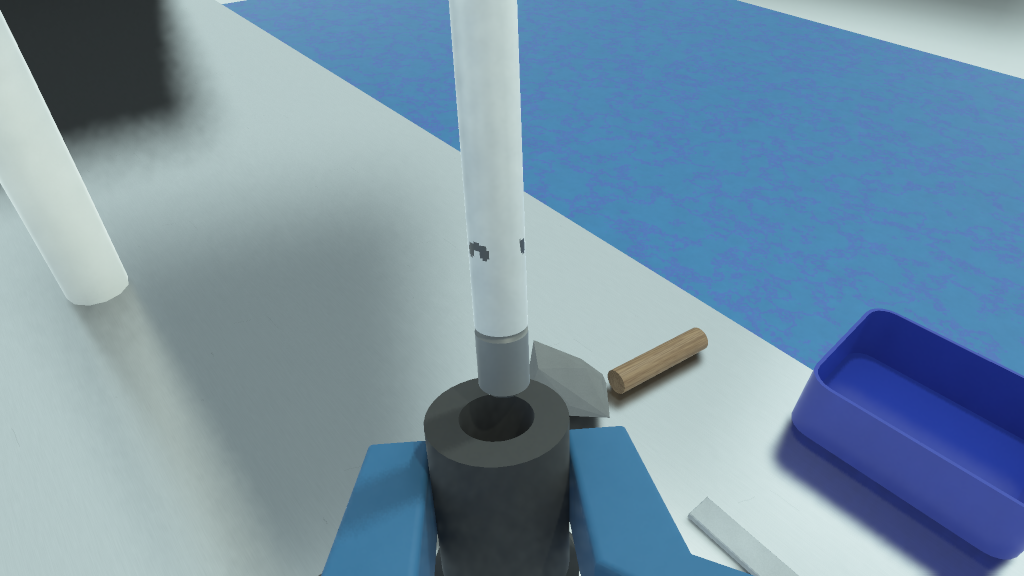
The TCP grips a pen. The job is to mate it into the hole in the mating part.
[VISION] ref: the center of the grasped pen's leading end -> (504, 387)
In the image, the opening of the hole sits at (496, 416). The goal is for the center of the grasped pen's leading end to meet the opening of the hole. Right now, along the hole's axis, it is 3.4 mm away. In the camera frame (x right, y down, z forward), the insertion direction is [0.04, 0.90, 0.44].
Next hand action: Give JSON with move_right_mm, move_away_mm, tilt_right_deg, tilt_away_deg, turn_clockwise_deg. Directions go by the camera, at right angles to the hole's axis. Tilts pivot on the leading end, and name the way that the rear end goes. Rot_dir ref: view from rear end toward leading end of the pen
{"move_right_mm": -1.4, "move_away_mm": -2.0, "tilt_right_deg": 0, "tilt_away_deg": 0, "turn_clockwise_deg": 0}
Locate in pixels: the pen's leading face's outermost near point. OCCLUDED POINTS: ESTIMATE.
(505, 398)
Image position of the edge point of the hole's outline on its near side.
(497, 441)
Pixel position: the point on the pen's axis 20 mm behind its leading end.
(497, 253)
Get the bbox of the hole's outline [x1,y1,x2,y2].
[458, 393, 534, 441]
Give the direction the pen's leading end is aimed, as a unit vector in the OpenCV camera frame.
[0.04, 0.90, 0.44]
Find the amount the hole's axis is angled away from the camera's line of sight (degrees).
52
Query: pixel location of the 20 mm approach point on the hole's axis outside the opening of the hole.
(487, 285)
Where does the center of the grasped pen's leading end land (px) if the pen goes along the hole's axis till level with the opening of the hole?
(505, 406)
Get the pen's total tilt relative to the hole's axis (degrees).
0
